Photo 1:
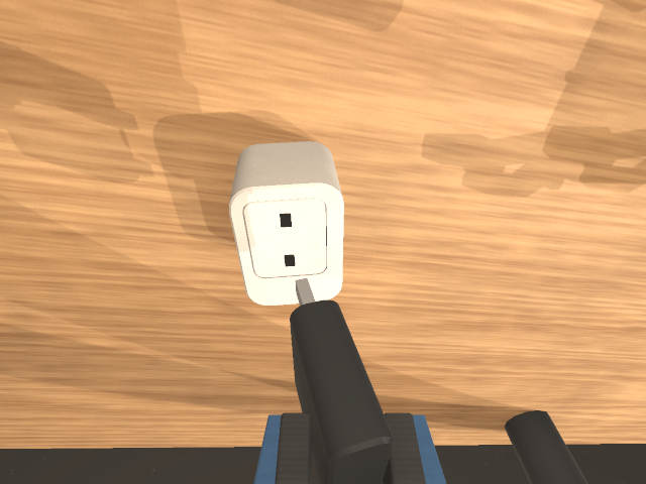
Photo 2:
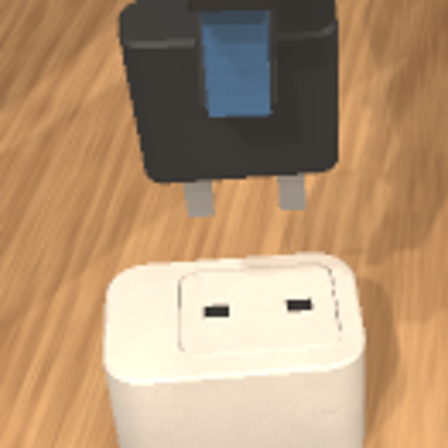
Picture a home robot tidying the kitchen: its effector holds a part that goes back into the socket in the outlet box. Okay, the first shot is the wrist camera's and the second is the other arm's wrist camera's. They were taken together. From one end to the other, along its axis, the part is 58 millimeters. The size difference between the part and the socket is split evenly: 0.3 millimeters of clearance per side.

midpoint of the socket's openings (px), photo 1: (287, 241)
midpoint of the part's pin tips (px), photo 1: (302, 306)
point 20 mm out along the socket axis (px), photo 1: (288, 273)
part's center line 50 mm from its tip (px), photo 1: (347, 452)
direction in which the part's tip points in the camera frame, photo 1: [-0.27, -0.62, 0.74]
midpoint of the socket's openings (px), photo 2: (258, 308)
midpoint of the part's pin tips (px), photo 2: (247, 208)
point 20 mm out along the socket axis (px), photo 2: (254, 249)
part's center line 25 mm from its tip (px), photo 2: (239, 133)
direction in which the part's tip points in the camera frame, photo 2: [0.00, 0.59, 0.81]
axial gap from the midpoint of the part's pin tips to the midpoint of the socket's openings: 36 mm
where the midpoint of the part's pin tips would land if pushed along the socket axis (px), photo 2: (254, 319)
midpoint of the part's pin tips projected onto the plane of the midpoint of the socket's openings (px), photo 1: (298, 242)
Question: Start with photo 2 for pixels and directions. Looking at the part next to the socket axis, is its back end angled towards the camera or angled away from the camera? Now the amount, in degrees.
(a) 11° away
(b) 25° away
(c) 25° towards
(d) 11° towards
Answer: d
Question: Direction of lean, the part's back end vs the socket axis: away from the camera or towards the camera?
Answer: towards
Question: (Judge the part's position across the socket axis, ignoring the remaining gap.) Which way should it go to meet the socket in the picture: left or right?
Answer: Right
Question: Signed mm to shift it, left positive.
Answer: -1 mm
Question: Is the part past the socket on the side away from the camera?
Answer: No
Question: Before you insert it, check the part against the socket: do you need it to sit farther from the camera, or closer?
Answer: Farther
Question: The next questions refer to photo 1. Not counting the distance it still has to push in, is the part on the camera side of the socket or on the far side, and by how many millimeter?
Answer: On the far side, 1 mm.
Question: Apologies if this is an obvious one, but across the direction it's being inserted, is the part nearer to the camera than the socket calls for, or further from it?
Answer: further
